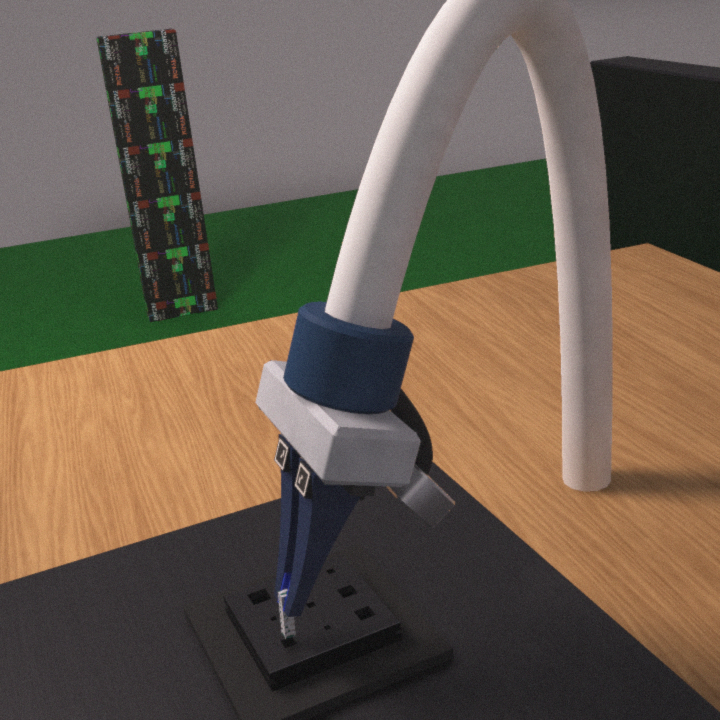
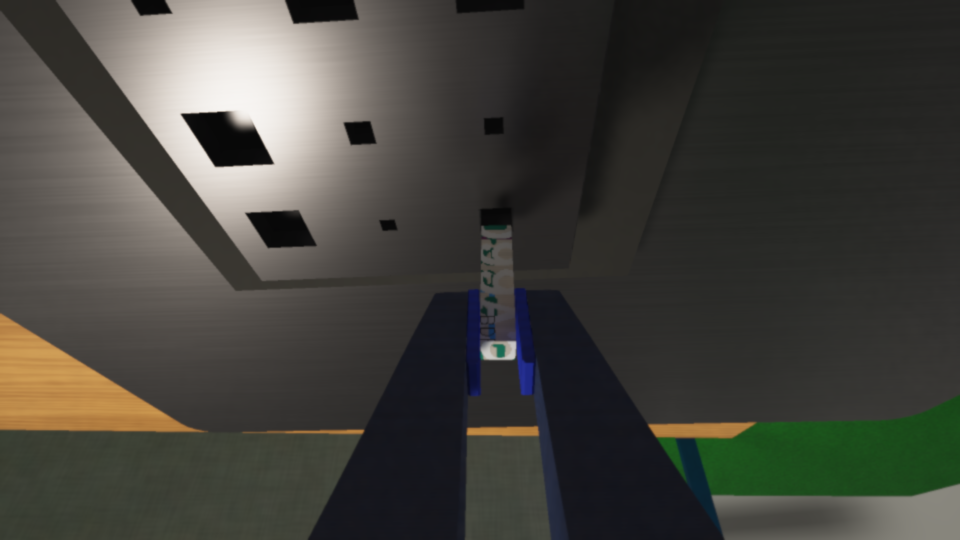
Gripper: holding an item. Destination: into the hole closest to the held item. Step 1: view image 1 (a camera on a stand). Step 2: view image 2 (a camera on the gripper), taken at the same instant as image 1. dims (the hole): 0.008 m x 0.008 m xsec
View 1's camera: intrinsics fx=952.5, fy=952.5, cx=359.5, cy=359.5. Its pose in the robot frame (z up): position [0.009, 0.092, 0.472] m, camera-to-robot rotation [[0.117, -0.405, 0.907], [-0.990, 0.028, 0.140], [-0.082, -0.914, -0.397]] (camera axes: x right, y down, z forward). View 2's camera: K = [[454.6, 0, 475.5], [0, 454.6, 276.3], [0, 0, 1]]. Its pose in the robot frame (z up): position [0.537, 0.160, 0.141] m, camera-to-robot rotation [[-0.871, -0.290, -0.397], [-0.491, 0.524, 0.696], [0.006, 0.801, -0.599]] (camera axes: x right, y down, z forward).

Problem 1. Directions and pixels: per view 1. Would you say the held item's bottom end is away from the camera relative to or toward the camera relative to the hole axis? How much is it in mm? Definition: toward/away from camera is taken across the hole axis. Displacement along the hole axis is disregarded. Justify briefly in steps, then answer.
View 1: tip at (288, 634), hole at (288, 642)
View 2: tip at (496, 236), hole at (496, 220)
Let g be the gap along the axis, d the offset away from view 1's camera, and s the offset to the right in view 1
s ≈ 0.6 mm
In view 1 it looks 4.9 mm out along the axis: 0.77 g + 0.63 d = 4.9
In view 2 it looks -0.3 mm across the axis (right is positive): -0.95 d + 0.3 s = -0.3
Solving: g = 6.0 mm, d = 0.5 mm
Answer: Away, 0.5 mm

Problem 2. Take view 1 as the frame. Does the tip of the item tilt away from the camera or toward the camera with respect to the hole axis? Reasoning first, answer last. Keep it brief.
If it were straight, the item would be seen about 51° from end-on
It's seen about 53° from end-on
Its rear end leans 53 - 51 = 2° away from the camera, so its tip points toward the camera
Answer: Toward

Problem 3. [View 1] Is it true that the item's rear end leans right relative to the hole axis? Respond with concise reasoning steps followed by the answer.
Tip at (288, 634)
30 mm back along its center line: (284, 595)
If it were straight, that would be at (283, 596)
The difference has a component of 1.6 px right
At about 1.58 px/mm, that's 1.6 / 1.58 = 1.0 mm
Its rear end leans asin(1.0 / 30) = 2° that way, so its tip points left
Answer: Yes
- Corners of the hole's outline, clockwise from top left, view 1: (280, 640), (292, 636), (296, 643), (285, 647)
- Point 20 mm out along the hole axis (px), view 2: (499, 284)
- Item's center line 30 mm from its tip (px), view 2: (497, 342)
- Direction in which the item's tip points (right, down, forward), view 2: [0.02, -0.78, 0.63]
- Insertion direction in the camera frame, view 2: [-0.01, -0.80, 0.60]
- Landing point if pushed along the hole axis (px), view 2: (495, 218)
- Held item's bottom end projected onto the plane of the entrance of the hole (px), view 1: (289, 641)

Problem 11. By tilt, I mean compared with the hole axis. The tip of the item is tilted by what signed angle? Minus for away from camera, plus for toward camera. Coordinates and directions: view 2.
-2°

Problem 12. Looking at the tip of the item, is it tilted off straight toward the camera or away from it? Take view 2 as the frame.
Away
